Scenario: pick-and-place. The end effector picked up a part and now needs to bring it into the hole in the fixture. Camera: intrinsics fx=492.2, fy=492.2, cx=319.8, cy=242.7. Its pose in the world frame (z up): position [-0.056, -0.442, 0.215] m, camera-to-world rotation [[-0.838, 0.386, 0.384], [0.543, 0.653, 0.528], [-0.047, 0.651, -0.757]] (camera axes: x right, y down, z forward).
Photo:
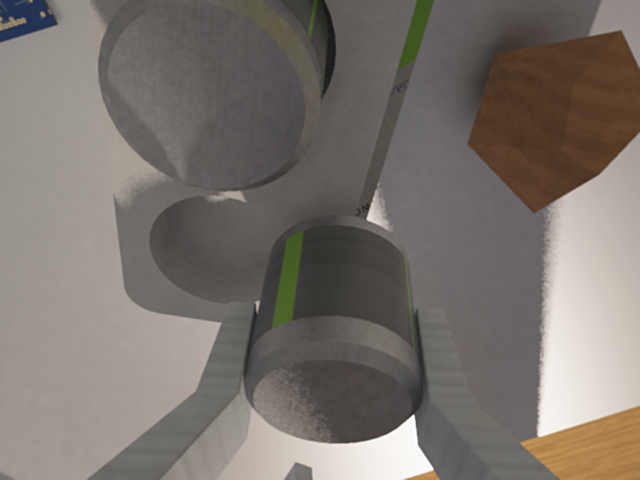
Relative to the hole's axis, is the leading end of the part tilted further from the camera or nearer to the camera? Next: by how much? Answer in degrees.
1° nearer
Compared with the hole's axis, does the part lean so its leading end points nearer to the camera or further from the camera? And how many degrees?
1° nearer
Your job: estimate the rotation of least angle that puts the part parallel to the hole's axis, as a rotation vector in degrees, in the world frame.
[0, -1, 0]
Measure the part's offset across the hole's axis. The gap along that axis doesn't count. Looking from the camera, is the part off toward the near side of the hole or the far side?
Near side
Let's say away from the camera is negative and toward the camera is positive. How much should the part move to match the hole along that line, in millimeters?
-7.5 mm
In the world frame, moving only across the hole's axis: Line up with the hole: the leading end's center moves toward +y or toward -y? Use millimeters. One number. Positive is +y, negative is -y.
-12.7
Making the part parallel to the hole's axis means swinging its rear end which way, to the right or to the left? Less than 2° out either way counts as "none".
none
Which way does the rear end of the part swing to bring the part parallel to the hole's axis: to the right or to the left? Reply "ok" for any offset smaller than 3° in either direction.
ok
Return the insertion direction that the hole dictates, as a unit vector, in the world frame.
[0.00, 0.00, -1.00]
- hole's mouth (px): (222, 255)
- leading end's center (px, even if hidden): (338, 263)
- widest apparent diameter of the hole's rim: 148 px
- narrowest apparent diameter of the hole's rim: 105 px
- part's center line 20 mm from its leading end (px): (335, 335)
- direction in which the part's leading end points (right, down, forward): [0.06, -0.66, 0.74]
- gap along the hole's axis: 4.6 mm
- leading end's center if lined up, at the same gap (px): (218, 268)
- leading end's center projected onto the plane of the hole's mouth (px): (338, 250)
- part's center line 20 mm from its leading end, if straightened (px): (336, 334)
